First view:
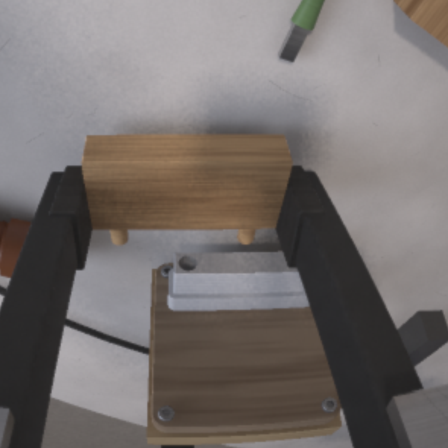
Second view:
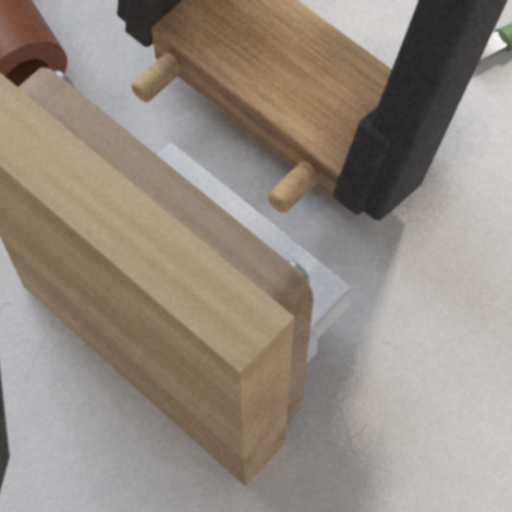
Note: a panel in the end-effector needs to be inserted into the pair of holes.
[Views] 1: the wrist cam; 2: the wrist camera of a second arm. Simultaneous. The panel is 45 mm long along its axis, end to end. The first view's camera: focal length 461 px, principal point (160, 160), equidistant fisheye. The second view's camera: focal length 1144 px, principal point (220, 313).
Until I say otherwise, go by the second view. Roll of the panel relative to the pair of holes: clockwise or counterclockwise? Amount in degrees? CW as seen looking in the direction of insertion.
Counterclockwise, 1°
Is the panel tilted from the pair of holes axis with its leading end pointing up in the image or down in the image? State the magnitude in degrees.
0°
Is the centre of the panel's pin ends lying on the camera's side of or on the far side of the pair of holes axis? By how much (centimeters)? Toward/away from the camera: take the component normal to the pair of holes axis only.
Far side, 1.4 cm
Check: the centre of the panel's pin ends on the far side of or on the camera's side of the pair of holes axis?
Far side
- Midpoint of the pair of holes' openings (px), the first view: (248, 262)
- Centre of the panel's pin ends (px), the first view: (183, 239)
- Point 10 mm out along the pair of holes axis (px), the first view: (252, 246)
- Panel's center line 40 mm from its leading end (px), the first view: (187, 158)
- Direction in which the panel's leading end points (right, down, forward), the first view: [0.00, 0.74, 0.68]
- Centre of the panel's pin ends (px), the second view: (205, 148)
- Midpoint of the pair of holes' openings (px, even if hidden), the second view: (259, 222)
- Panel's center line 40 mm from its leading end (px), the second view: (313, 46)
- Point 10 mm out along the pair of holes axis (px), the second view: (287, 194)
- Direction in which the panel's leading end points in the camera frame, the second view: [-0.68, 0.68, -0.26]
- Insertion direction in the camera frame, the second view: [-0.68, 0.68, -0.26]
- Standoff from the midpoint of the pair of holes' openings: 0.8 cm
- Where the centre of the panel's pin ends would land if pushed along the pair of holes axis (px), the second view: (182, 169)
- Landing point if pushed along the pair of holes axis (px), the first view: (182, 252)
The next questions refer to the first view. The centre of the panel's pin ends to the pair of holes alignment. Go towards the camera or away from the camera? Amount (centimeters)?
0.0 cm
